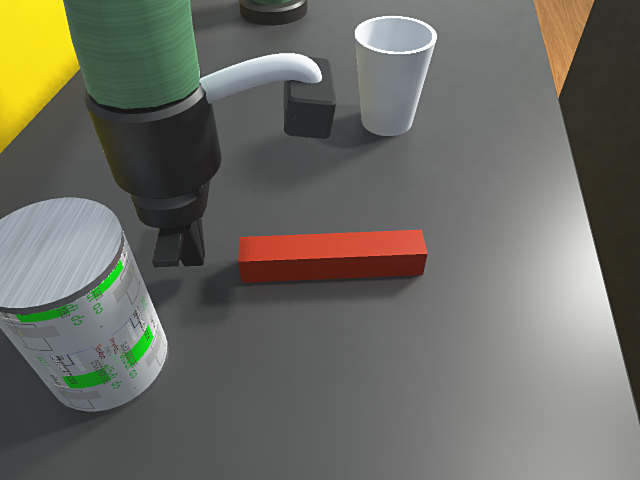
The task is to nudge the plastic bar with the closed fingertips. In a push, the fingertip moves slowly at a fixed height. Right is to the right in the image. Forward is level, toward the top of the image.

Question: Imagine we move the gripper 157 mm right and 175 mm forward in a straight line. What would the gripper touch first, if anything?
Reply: The cup
